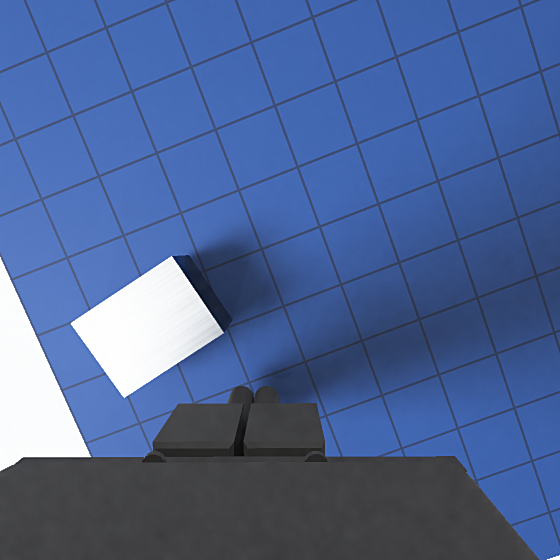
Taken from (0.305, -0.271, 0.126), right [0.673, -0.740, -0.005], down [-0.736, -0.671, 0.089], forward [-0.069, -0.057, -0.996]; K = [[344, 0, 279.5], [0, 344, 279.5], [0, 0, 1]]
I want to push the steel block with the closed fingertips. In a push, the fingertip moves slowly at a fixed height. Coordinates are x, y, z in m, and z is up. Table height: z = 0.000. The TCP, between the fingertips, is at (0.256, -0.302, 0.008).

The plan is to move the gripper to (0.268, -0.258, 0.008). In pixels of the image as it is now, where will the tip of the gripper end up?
(183, 302)

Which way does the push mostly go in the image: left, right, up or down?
up

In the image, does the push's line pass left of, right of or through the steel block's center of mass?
Right of it

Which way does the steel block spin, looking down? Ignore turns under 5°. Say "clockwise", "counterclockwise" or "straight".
counterclockwise

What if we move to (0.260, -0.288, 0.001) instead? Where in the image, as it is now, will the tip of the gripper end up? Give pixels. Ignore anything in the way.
(235, 368)

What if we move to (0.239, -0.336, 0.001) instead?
(291, 487)

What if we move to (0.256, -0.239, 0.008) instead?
(119, 290)

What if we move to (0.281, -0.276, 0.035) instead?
(236, 325)

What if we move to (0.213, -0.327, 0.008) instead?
(226, 532)
